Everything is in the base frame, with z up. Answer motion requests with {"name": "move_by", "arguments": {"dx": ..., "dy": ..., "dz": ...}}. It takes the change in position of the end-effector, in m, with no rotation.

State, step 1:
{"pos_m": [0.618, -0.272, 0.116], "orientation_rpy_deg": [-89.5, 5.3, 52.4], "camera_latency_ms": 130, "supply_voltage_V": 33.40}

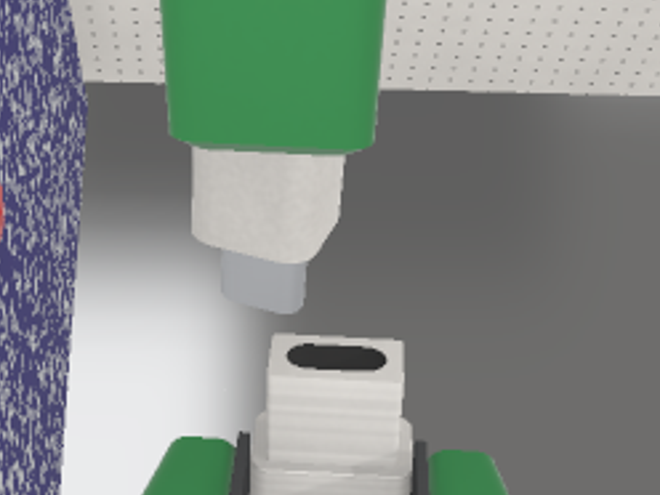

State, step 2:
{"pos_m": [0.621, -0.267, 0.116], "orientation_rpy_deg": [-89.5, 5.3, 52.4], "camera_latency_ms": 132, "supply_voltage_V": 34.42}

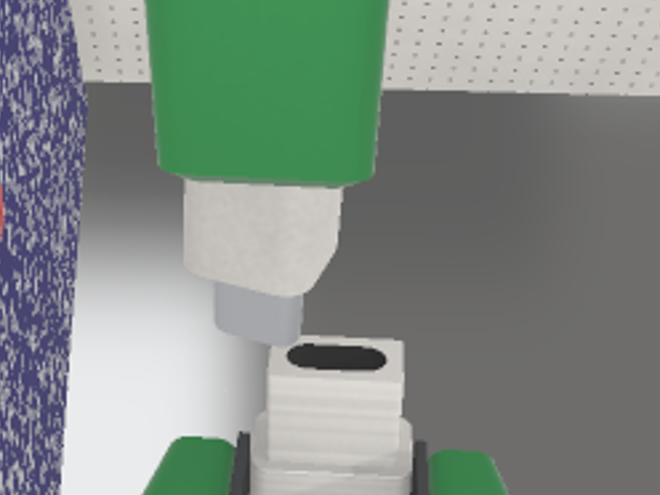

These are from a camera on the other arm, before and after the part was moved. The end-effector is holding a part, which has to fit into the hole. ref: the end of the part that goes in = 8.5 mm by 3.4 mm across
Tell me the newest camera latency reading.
132 ms
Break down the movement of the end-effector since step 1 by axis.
[0.003, 0.005, 0.000]
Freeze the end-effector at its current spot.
{"name": "move_by", "arguments": {"dx": 0.000, "dy": 0.000, "dz": 0.000}}
